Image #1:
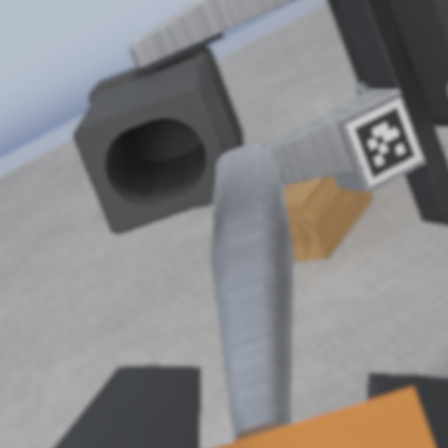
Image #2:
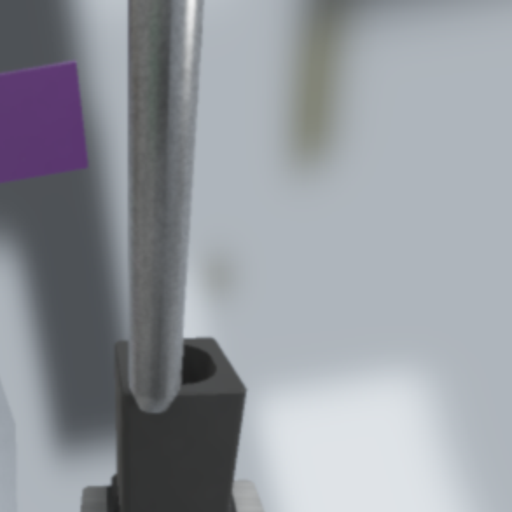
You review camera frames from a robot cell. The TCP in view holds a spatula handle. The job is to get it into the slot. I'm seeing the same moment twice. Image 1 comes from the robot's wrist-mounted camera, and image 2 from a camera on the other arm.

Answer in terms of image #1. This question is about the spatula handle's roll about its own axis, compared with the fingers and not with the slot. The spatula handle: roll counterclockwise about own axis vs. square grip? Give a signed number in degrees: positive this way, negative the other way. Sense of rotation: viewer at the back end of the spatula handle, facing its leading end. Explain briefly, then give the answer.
Across its leading end, its midline runs from x=228, y=169 to x=265, y=156
Square in the fingers, that would run from x=227, y=162 to x=266, y=163
So it's rolled about 21° counterclockwise
Answer: 21
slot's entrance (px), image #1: x=155, y=161
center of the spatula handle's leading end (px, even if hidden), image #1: x=246, y=162
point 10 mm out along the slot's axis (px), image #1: x=151, y=175
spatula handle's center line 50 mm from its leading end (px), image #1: x=251, y=246
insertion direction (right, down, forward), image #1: [0.09, -0.14, 0.99]
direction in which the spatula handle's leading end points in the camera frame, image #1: [0.09, -0.14, 0.99]
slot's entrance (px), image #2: x=173, y=362
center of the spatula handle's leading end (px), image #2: x=152, y=402
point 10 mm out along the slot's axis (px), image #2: x=176, y=312
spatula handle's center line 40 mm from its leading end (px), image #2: x=161, y=119
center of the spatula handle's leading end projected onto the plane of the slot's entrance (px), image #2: x=152, y=403
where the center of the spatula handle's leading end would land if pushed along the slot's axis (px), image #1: x=246, y=162
